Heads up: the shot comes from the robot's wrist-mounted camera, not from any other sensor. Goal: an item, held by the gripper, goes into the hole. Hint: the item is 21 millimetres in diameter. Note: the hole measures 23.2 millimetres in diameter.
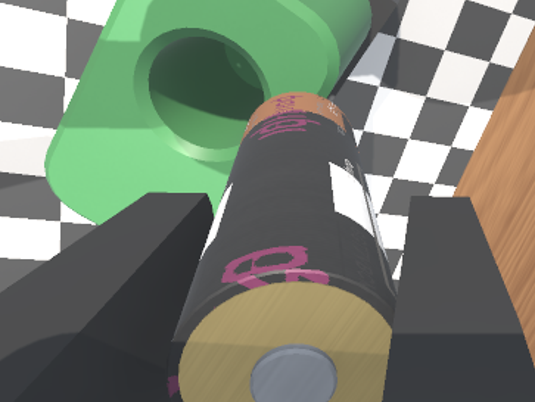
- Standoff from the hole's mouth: 6.2 mm
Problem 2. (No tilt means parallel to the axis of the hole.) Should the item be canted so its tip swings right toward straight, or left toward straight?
Right
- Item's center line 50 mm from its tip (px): (297, 267)
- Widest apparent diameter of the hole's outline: 127 px
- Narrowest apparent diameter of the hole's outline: 104 px
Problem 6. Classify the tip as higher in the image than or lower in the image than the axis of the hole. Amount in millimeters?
Lower, 7.4 mm
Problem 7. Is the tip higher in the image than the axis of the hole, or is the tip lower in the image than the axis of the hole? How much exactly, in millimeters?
Lower, 7.4 mm
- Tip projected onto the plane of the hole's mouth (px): (307, 134)
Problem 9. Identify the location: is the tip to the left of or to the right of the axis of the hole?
Right
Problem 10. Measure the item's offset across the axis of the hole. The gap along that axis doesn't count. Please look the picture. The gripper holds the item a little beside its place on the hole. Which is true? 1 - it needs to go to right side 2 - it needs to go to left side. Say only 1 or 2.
2
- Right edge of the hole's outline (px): (261, 98)
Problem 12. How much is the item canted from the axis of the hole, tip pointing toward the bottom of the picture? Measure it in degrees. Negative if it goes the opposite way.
3
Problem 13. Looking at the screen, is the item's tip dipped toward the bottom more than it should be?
Yes
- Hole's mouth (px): (203, 98)
